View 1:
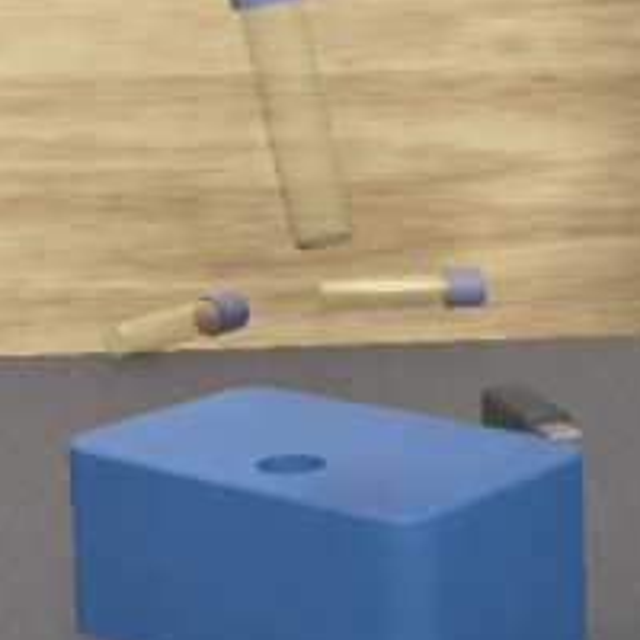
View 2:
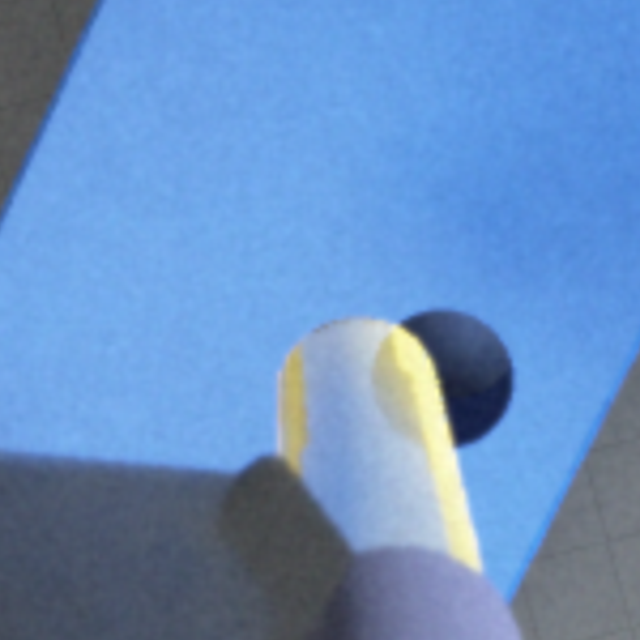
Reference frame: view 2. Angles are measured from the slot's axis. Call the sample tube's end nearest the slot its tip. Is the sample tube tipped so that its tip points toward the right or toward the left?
Its tip points toward the left.
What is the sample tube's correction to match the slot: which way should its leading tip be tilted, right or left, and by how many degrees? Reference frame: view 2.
Right, 7 degrees
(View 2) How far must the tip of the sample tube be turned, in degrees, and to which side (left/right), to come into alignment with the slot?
7 degrees, right
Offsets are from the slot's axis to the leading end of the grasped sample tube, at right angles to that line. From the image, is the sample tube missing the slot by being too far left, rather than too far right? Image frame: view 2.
Yes
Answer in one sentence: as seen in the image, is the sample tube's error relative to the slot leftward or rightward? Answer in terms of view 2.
Its error is leftward.
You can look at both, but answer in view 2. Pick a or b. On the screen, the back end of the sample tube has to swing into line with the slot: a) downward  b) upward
b
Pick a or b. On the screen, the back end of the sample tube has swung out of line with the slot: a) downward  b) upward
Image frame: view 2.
a
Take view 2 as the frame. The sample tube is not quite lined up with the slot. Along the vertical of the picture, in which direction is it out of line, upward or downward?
Upward
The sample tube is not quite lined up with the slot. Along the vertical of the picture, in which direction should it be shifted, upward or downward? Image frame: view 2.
Downward
